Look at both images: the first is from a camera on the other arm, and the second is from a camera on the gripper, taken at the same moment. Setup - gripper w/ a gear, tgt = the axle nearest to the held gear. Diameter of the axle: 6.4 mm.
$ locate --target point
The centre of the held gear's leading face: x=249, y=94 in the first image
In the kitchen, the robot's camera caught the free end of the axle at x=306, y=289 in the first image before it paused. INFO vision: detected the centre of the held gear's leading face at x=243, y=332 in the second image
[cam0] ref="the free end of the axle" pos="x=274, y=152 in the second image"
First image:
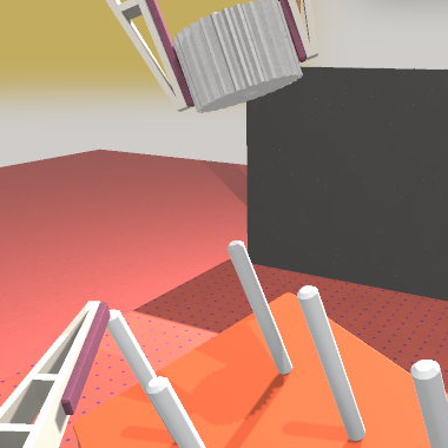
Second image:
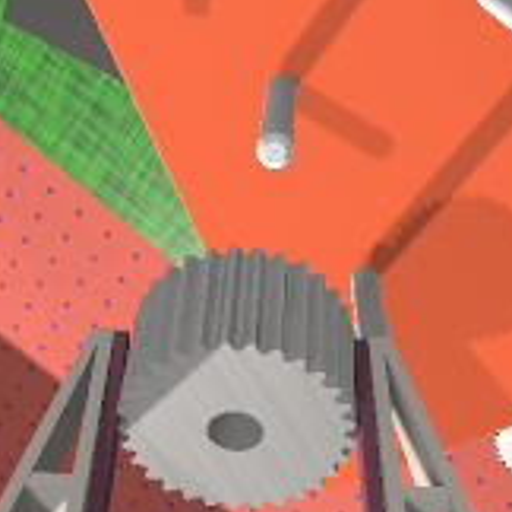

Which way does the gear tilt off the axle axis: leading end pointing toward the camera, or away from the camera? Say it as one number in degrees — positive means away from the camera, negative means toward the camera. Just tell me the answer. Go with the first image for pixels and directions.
-19
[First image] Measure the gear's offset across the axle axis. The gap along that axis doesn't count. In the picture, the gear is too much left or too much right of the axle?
Too much right
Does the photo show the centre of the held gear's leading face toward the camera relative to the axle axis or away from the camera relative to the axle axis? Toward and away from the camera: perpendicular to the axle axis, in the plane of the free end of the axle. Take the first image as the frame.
Away
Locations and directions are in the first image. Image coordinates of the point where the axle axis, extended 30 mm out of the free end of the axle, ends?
x=274, y=199
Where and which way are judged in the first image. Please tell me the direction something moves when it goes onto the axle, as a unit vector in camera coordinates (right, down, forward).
[0.31, 0.81, 0.50]
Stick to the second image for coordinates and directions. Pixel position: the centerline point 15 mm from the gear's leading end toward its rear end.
x=236, y=413
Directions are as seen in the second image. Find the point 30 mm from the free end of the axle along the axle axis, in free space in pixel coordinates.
x=269, y=199
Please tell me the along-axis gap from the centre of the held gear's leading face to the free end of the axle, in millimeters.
55.7 mm
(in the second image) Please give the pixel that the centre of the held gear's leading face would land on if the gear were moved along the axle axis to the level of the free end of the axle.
x=259, y=212
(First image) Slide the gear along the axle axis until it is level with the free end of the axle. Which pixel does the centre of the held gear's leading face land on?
x=309, y=268
